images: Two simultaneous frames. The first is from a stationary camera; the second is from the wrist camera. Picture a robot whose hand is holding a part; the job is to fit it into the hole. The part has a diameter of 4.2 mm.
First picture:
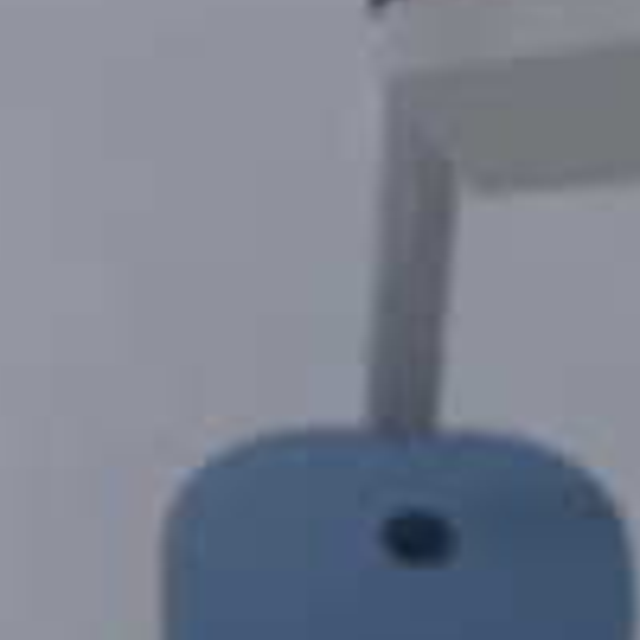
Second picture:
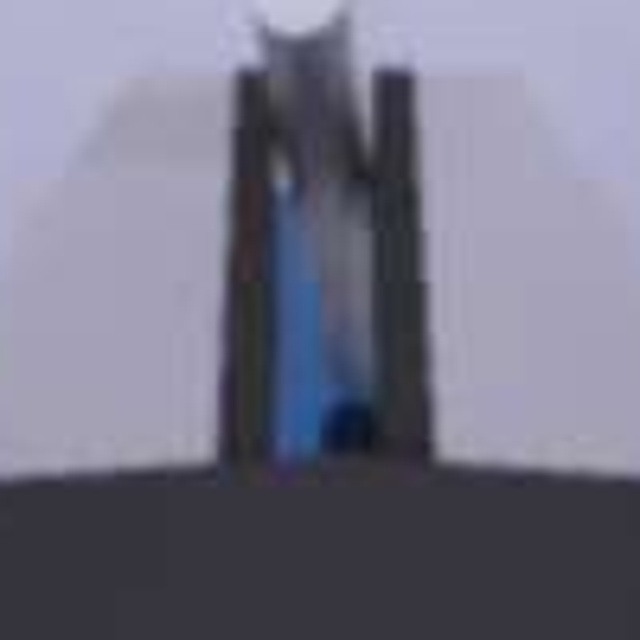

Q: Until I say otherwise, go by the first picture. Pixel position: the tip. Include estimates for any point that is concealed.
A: (401, 415)

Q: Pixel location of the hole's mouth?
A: (418, 538)

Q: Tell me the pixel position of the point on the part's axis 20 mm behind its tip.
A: (419, 181)

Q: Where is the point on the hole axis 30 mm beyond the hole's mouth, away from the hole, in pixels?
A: (450, 178)

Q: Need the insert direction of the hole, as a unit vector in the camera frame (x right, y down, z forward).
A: [-0.04, 0.70, 0.71]

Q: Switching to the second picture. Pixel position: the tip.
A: (359, 361)

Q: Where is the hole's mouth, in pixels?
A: (354, 437)

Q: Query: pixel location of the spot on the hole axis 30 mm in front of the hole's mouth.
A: (353, 286)

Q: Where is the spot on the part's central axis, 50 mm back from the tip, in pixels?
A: (304, 29)

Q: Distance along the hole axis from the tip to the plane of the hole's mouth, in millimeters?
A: 10.4 mm

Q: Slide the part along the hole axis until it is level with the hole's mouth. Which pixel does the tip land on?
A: (359, 409)

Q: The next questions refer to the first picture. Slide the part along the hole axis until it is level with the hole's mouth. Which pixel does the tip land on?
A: (391, 532)

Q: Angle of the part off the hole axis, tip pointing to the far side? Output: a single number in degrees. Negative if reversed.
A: 3

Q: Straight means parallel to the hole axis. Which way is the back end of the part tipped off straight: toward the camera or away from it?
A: The back end is tipped toward the camera.

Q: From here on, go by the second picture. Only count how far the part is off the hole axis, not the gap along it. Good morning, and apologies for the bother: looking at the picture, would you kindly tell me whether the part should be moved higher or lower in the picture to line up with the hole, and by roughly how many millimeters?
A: Lower, by 1.6 mm

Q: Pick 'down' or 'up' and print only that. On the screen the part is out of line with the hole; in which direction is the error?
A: up

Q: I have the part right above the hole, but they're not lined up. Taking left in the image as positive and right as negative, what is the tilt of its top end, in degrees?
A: 3°
